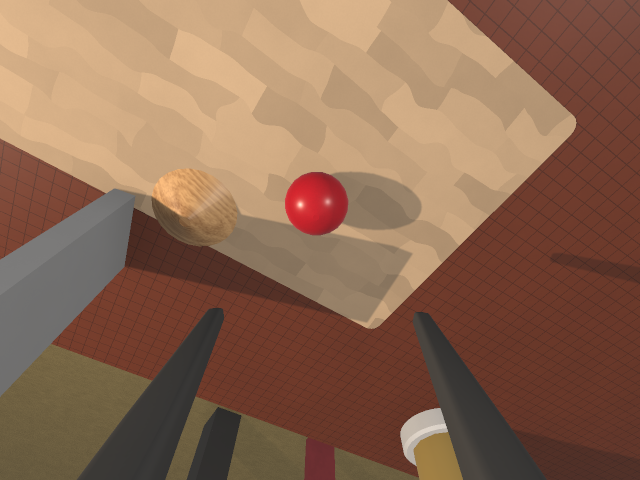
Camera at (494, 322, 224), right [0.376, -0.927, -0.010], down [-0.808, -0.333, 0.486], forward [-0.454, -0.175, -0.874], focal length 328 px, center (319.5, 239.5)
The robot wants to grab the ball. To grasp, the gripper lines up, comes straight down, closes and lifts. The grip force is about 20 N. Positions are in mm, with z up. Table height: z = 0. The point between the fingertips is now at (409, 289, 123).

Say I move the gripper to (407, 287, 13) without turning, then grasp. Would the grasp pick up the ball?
Yes
